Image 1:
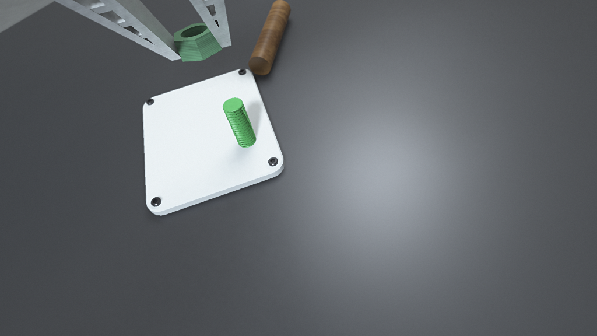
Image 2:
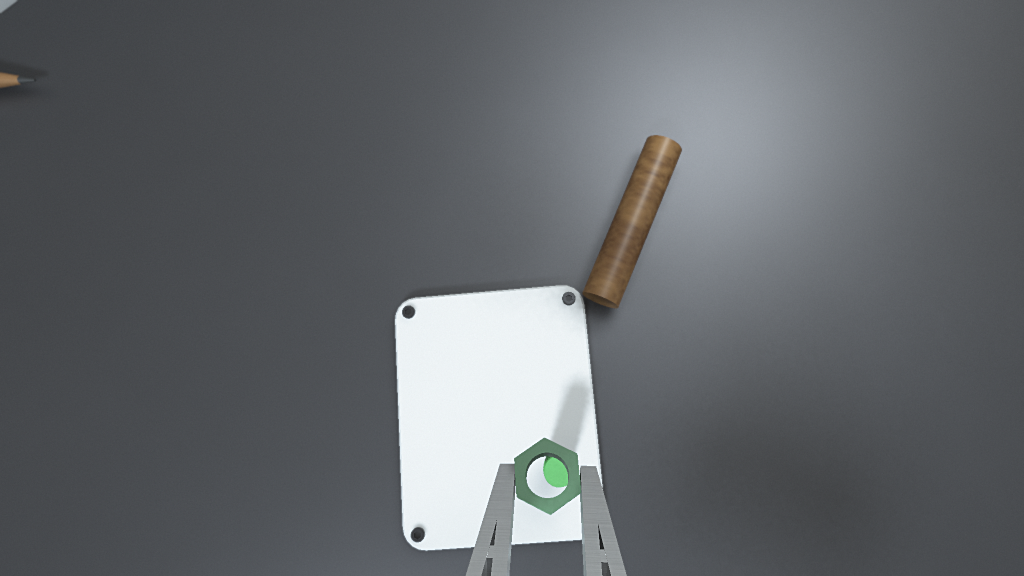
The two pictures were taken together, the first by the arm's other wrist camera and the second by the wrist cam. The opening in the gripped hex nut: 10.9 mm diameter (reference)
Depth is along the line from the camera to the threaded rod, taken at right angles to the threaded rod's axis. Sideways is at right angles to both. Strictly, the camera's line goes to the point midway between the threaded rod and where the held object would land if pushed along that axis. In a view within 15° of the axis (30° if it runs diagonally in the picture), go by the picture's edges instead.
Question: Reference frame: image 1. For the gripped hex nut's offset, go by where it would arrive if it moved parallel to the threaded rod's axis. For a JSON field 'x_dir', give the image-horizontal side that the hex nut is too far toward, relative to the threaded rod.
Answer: left

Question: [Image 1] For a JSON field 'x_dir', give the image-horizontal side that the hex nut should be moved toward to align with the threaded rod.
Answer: right

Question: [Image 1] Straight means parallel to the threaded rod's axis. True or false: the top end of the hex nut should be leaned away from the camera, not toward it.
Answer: False

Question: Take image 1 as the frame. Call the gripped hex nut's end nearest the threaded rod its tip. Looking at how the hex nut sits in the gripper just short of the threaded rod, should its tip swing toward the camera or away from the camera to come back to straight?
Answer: Its tip should swing 10° away from the camera.

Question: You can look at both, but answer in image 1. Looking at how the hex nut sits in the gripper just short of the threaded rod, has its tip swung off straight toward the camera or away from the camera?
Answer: Its tip has swung 10° toward the camera.

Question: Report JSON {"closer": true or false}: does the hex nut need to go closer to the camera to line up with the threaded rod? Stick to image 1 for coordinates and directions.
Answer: {"closer": true}

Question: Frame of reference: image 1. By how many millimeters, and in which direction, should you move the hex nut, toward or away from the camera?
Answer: 1.4 mm toward the camera
